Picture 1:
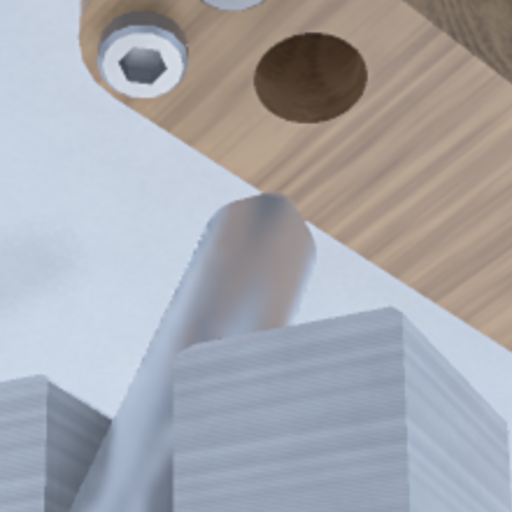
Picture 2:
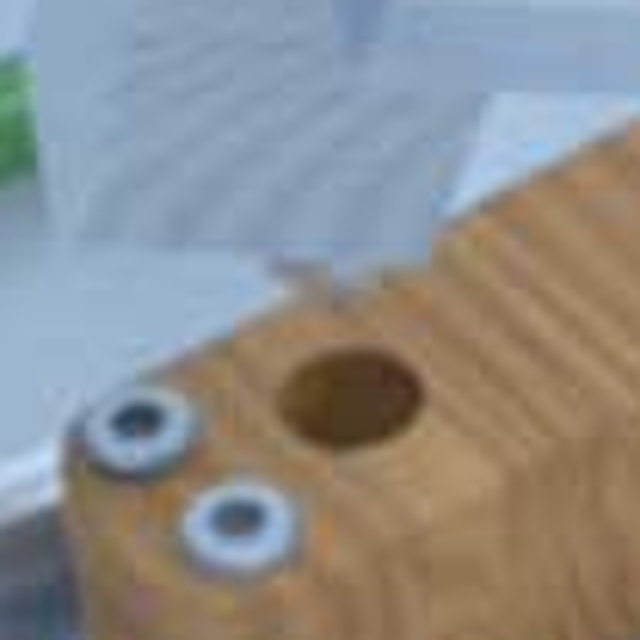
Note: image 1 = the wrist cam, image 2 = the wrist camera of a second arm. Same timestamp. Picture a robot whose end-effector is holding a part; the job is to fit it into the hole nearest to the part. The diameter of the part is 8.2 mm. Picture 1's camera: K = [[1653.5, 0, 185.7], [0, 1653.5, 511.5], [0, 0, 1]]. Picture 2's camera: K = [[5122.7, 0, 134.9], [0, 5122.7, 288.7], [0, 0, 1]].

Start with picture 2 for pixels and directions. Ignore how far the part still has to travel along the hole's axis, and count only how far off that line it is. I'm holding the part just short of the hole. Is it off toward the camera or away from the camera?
It's off toward the camera.

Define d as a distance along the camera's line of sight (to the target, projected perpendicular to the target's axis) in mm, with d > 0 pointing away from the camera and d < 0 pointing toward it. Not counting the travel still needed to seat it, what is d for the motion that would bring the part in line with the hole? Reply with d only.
3.4

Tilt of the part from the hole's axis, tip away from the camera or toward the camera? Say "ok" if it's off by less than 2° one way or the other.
away

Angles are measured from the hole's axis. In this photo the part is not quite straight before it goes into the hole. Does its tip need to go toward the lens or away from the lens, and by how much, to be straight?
Toward the lens, 10°
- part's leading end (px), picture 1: (274, 213)
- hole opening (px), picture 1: (310, 79)
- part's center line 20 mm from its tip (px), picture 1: (205, 377)
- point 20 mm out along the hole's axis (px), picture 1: (322, 271)
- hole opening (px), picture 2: (350, 399)
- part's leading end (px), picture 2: (350, 274)
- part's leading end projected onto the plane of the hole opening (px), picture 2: (367, 438)
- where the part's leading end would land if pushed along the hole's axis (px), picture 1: (270, 98)
